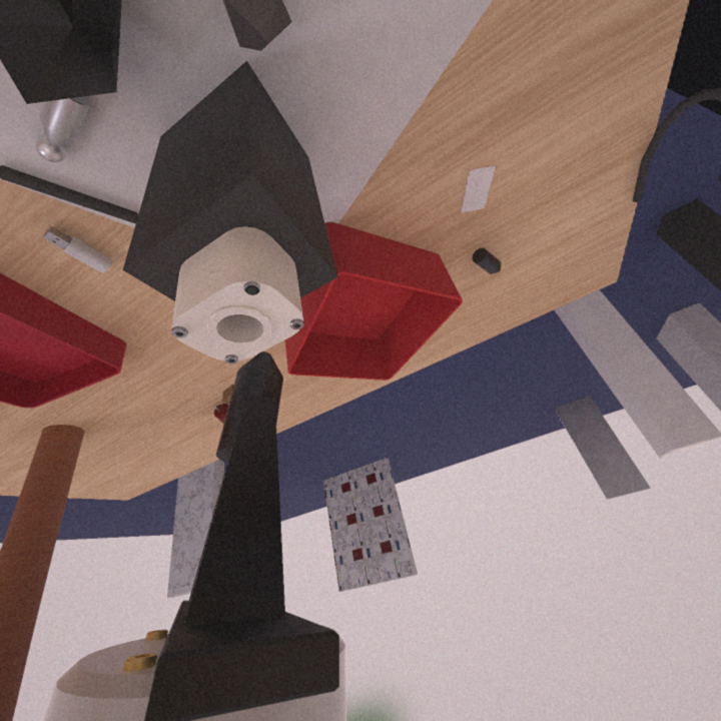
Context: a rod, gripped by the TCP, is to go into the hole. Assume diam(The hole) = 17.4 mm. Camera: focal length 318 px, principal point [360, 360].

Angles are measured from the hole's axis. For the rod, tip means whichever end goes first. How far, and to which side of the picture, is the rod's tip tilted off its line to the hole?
11° to the right
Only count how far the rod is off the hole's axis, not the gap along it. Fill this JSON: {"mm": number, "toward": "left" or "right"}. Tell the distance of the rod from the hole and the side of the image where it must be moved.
{"mm": 8.5, "toward": "left"}
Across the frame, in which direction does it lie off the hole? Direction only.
right
